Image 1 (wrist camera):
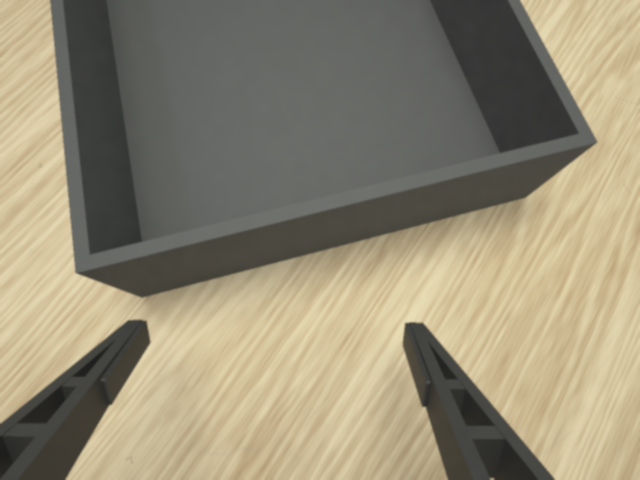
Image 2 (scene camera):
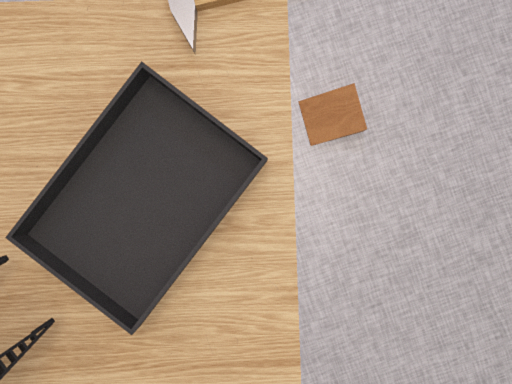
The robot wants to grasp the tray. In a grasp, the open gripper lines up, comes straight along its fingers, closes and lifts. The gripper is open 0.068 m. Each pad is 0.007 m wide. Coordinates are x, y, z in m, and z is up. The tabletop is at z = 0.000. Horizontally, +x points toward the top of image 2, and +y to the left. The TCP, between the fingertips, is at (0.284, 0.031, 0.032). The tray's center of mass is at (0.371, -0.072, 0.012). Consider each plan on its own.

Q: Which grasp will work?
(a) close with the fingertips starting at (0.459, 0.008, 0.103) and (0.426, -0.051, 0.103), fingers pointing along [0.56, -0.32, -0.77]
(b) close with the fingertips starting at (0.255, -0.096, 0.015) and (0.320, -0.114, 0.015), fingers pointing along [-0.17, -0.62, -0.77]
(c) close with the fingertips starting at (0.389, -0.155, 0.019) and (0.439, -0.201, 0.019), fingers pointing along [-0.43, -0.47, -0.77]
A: (c)

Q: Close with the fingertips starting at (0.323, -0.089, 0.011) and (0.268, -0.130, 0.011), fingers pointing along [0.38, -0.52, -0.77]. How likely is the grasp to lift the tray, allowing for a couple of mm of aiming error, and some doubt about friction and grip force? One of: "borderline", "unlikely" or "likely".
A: likely

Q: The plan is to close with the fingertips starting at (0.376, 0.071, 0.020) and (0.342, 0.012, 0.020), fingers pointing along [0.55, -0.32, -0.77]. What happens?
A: It's held firmly, and lifts cleanly.

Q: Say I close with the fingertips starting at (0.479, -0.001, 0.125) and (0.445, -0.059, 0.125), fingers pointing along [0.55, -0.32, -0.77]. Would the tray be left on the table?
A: Yes.

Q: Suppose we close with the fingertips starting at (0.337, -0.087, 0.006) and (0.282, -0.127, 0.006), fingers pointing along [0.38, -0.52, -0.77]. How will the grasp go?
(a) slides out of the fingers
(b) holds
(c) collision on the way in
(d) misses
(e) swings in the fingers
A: b

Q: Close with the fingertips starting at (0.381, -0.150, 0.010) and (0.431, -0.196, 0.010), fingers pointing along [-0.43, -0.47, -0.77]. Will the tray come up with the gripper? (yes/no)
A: yes
